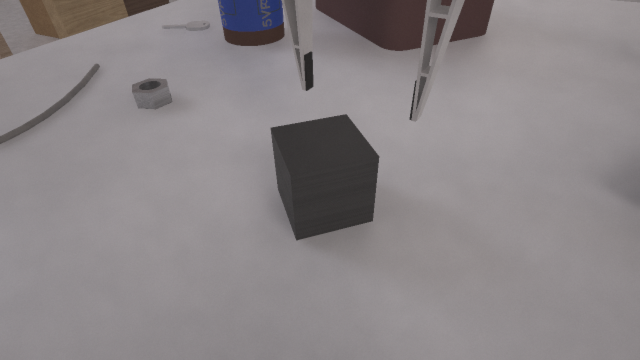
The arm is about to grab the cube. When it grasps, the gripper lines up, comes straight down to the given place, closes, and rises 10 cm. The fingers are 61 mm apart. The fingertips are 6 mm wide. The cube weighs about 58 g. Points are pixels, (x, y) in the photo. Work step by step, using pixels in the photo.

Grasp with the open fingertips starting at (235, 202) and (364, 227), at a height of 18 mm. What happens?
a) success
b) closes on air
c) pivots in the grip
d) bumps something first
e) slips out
Way in: clear.
The fingers overlap it by 22 mm from their tips.
They meet a corner or a slope.
That's too steep for friction to hold.
Answer: e
